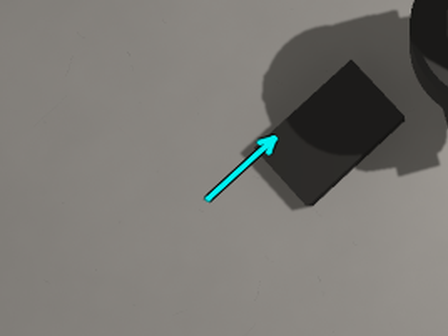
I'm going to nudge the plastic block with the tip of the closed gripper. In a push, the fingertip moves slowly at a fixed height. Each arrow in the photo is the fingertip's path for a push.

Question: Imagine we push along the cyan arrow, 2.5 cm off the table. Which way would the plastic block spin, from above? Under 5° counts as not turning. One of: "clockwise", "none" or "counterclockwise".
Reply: clockwise
